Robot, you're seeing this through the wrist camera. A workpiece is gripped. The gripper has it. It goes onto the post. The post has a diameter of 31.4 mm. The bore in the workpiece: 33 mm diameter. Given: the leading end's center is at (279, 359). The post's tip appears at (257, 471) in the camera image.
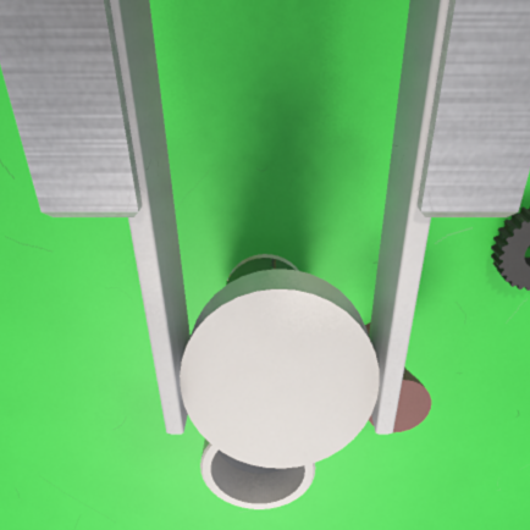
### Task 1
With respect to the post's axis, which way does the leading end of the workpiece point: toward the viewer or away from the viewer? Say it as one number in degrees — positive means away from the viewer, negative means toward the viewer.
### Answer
+7
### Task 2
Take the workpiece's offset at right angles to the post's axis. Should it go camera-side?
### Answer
No.
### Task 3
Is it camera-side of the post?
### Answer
Yes.
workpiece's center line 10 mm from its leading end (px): (279, 381)
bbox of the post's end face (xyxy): [202, 428, 312, 508]
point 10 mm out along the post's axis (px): (256, 498)
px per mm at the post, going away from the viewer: 2.7
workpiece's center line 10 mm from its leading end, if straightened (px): (279, 387)
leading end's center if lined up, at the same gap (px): (256, 499)
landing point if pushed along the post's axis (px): (279, 335)
